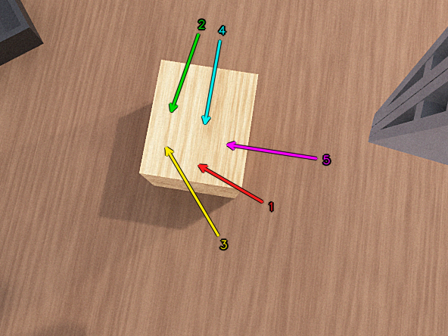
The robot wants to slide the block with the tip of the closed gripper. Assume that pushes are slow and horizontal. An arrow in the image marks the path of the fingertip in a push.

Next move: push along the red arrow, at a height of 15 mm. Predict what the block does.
It slides, and turns clockwise by about 25° (seen from above).
